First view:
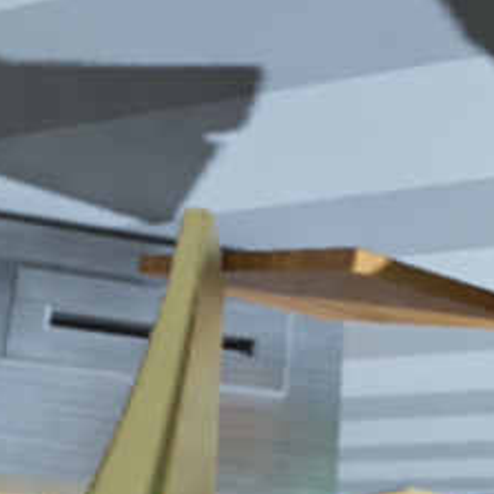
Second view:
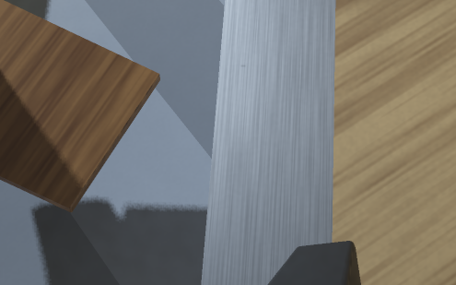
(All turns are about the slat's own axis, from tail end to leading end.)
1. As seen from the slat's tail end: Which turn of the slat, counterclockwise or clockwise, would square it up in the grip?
Counterclockwise
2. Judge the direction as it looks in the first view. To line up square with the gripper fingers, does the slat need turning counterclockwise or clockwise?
Counterclockwise
